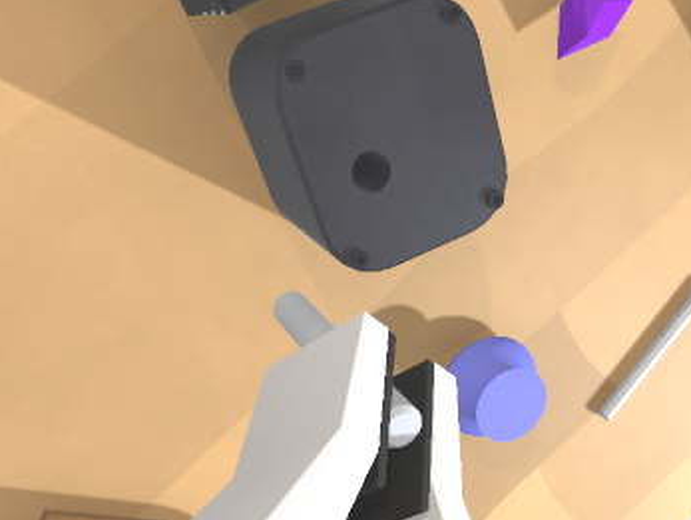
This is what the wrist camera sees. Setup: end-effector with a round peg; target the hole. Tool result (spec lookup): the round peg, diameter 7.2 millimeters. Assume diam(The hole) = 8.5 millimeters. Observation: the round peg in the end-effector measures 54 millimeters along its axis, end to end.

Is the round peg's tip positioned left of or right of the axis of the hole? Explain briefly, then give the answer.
Leading end at (289, 306), hole at (371, 172)
Gap along the axis ≈ 8.8 mm
Pushed straight in, it lands at (278, 294)
Its miss has a component of 99.3 px left
Scale that way ≈ 4.66 px/mm
Offset = 99.3 / 4.66 = 21.3 mm
Answer: Left
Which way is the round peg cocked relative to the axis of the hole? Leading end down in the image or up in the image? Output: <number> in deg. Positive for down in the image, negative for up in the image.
-2
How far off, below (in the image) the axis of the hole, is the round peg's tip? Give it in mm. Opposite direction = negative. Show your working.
Leading end at (289, 306), hole at (371, 172)
Gap along the axis ≈ 8.8 mm
Pushed straight in, it lands at (278, 294)
Its miss has a component of 111.9 px down in the image
Scale that way ≈ 4.77 px/mm
Offset = 111.9 / 4.77 = 23.5 mm
Answer: 23.5
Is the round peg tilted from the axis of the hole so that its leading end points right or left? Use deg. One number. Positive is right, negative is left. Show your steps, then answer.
Leading end at (289, 306)
50 mm back along its center line: (391, 417)
If it were straight, that would be at (379, 409)
The difference has a component of 11.6 px right
At about 6.42 px/mm, that's 11.6 / 6.42 = 1.8 mm
Its back end leans asin(1.8 / 50) = 2° that way, so its leading end points left
Answer: -2
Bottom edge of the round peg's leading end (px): (290, 319)
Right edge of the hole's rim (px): (390, 170)
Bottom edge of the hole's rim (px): (372, 192)
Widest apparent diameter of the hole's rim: 42 px
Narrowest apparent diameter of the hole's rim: 38 px
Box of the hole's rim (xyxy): [351, 150, 390, 192]
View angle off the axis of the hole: 22 degrees
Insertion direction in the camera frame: [-0.40, -0.38, 0.83]
